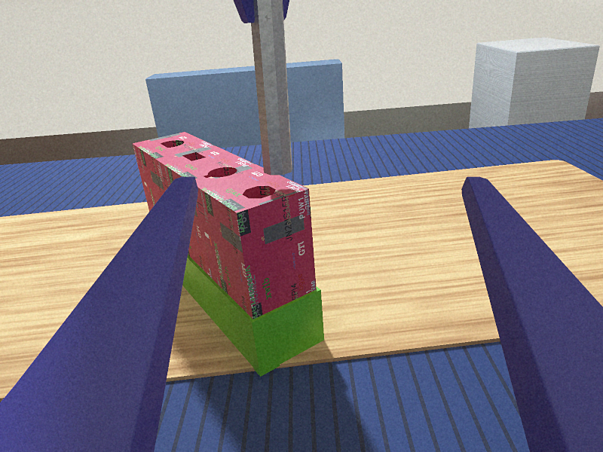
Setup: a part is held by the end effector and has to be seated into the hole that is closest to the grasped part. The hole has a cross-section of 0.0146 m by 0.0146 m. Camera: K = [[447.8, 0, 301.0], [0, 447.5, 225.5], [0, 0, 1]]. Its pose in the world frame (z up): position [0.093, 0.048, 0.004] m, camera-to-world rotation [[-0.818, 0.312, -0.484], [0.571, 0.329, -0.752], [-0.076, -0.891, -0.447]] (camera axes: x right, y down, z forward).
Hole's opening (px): (259, 192)
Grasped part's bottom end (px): (278, 170)
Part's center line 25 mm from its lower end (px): (274, 116)
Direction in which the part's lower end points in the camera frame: [0.05, 0.90, 0.43]
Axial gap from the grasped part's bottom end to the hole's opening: 9 mm
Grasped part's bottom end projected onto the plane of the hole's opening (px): (280, 187)
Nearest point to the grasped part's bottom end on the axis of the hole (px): (256, 174)
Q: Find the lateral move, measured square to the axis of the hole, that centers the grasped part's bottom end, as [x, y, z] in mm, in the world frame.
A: [9.7, -2.8, 0.0]
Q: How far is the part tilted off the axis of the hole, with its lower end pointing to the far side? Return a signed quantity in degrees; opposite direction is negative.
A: -1
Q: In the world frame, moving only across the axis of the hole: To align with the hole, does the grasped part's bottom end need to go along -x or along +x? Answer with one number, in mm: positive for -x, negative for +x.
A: -10
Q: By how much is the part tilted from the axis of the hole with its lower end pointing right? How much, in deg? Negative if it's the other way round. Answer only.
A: -2
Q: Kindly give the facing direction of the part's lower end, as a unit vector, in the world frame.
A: [0.04, 0.00, -1.00]
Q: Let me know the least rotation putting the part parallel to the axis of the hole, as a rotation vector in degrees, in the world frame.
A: [0, 2, 0]
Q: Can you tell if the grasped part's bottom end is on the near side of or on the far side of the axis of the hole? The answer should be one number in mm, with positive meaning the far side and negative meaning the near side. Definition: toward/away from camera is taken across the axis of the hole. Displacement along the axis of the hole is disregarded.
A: 2
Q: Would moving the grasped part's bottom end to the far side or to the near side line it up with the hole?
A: Near side
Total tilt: 2°
